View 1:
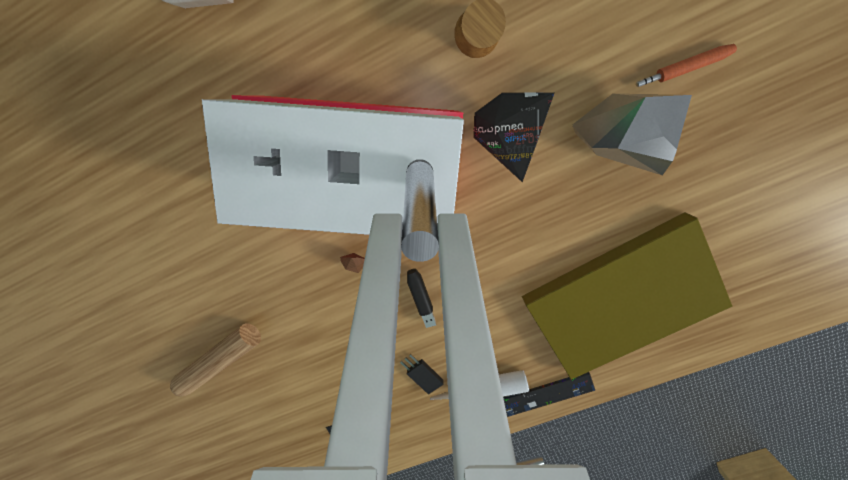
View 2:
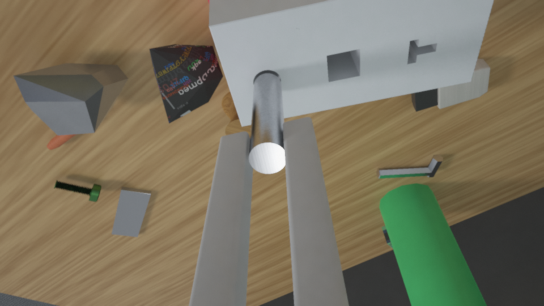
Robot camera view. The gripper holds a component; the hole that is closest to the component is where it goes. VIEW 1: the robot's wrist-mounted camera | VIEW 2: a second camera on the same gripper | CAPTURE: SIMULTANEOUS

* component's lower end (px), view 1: (419, 174)
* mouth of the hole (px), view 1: (419, 173)
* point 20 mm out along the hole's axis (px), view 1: (418, 181)
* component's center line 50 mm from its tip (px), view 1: (419, 234)
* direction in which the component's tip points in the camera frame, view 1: [-0.01, -0.57, 0.82]
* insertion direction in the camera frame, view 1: [0.02, -0.35, 0.94]
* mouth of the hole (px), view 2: (267, 81)
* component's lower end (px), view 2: (267, 86)
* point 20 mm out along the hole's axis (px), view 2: (271, 109)
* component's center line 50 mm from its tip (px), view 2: (267, 146)
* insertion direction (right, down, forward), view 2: [-0.10, -0.74, 0.67]
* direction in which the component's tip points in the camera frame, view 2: [-0.01, -0.57, 0.82]
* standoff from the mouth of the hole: 3.5 mm
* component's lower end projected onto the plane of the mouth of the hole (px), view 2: (267, 81)
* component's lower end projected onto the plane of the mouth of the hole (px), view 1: (420, 173)
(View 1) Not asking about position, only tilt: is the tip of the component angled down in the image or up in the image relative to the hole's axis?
up
